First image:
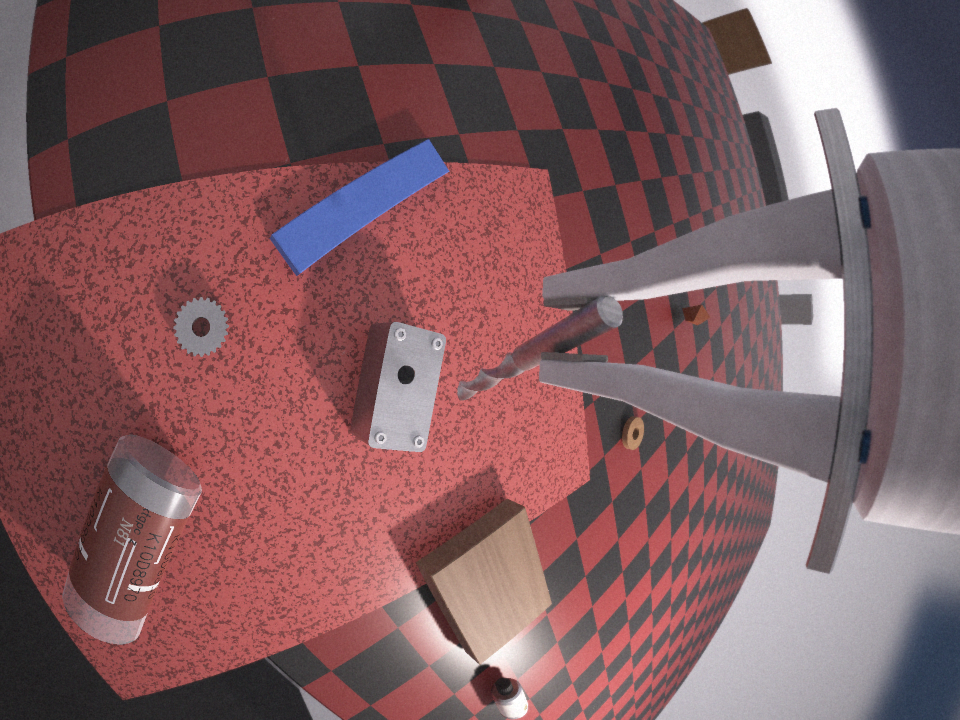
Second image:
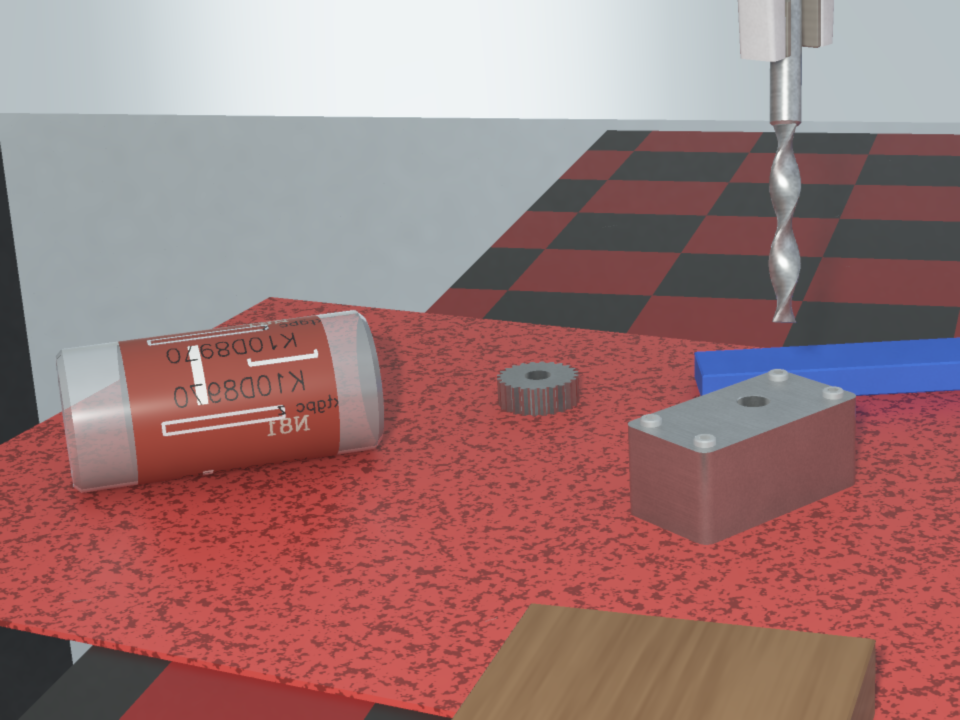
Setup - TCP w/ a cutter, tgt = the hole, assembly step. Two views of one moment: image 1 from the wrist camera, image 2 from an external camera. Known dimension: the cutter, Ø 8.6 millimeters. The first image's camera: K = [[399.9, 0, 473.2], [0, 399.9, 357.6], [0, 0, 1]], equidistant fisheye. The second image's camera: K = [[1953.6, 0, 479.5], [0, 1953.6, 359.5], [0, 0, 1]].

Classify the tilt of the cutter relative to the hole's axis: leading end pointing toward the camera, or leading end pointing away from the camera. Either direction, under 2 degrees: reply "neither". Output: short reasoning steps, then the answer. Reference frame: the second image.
If it were straight, the cutter would be seen about 71° from end-on
It's seen about 93° from end-on
Its back end leans 93 - 71 = 22° away from the camera, so its leading end points toward the camera
Answer: toward

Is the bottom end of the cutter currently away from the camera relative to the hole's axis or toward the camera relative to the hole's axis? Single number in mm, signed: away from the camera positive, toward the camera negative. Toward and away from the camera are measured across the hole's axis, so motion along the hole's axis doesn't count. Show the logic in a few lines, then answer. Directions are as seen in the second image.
The second image: leading end at (784, 322), hole at (753, 401)
The first image: leading end at (461, 391), hole at (406, 374)
Let g be the gap along the axis, d the offset away from the second image's camera, and s the offset to the right in the second image
s ≈ 8.5 mm
In the second image it looks 21.2 mm out along the axis: 0.93 g + 0.36 d = 21.2
In the first image it looks 25.3 mm out along the axis: 0.46 g - 0.61 d + 0.64 s = 25.3
Solving: g = 27.4 mm, d = -11.9 mm
Answer: -11.9

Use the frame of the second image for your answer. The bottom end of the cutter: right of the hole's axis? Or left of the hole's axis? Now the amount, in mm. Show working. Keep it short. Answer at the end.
Leading end at (784, 322), hole at (753, 401)
Gap along the axis ≈ 27.3 mm
Pushed straight in, it lands at (784, 416)
Its miss has a component of 30.9 px right
Scale that way ≈ 3.63 px/mm
Offset = 30.9 / 3.63 = 8.5 mm
Answer: 8.5 mm right

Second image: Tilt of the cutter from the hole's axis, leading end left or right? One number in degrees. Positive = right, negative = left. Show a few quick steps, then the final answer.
Leading end at (784, 322)
50 mm back along its center line: (785, 138)
If it were straight, that would be at (783, 141)
The difference has a component of 2.4 px right
At about 3.8 px/mm, that's 2.4 / 3.8 = 0.6 mm
Its back end leans asin(0.6 / 50) = 1° that way, so its leading end points left
Answer: -1
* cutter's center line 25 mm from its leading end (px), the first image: (485, 378)
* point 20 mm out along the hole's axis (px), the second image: (752, 333)
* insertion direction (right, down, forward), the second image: [0.05, 0.94, 0.33]
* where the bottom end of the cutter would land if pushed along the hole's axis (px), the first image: (430, 385)
